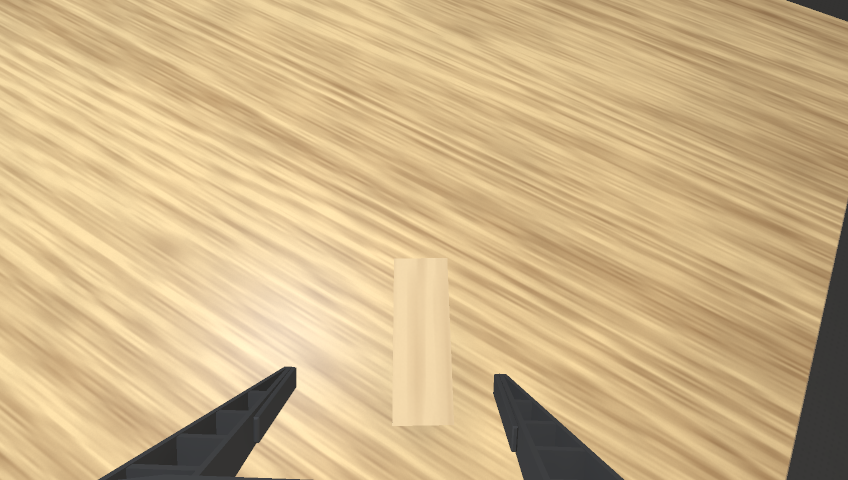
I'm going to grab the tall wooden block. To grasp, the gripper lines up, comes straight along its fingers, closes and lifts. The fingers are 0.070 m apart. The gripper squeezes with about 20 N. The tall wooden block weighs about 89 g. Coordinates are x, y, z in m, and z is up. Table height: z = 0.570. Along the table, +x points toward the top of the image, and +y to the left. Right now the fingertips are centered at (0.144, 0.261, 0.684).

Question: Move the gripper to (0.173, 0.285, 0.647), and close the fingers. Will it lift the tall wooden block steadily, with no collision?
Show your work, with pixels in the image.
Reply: Open fingertips: (273, 318) and (425, 323)
Their height above the table: 0.077 m
Way in: a finger hits the tall wooden block at (428, 370).
Answer: No

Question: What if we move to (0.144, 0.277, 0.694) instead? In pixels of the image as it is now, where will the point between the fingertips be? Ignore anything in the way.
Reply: (346, 377)

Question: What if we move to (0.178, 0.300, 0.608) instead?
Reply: (333, 328)

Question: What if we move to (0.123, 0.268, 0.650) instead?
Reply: (380, 441)

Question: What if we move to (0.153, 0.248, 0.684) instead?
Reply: (431, 354)

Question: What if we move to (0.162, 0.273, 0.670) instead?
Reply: (369, 338)

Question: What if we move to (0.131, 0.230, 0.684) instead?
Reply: (483, 419)

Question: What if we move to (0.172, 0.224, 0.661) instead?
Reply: (486, 317)

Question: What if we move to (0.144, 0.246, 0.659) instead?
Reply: (434, 386)
